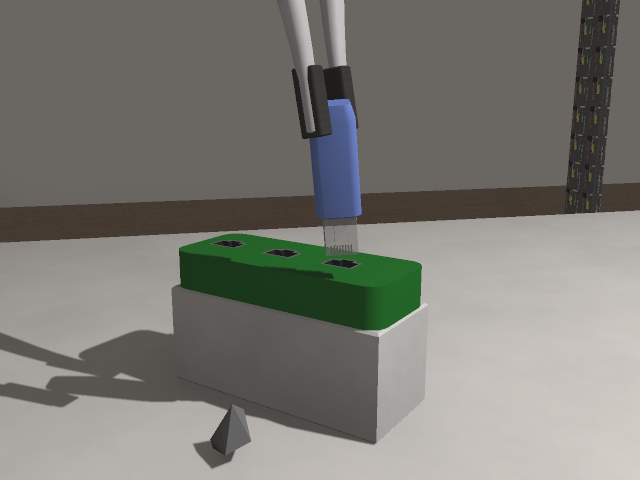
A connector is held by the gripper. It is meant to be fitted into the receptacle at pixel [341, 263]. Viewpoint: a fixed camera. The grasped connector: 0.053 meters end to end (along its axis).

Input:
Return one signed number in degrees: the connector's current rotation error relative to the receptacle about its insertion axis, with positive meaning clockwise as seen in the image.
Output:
-31

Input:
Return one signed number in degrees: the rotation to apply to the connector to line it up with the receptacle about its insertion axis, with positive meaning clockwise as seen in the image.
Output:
31

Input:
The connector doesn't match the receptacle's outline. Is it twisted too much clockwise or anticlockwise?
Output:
anticlockwise

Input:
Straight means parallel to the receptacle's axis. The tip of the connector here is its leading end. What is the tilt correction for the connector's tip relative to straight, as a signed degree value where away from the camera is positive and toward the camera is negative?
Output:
-9°

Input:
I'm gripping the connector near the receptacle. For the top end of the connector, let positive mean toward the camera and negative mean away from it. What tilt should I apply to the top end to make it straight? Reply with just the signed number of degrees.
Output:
-9

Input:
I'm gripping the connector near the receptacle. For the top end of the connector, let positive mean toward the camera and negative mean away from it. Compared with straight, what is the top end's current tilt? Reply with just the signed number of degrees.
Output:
9

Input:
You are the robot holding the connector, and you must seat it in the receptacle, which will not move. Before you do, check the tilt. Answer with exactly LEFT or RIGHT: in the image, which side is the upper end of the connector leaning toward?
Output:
LEFT

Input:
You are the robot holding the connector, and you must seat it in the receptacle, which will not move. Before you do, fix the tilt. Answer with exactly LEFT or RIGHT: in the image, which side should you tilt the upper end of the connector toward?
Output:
RIGHT

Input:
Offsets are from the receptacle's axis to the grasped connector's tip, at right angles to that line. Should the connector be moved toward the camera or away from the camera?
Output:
away from the camera

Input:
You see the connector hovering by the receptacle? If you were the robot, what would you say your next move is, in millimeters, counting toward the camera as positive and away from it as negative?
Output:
-20.1 mm
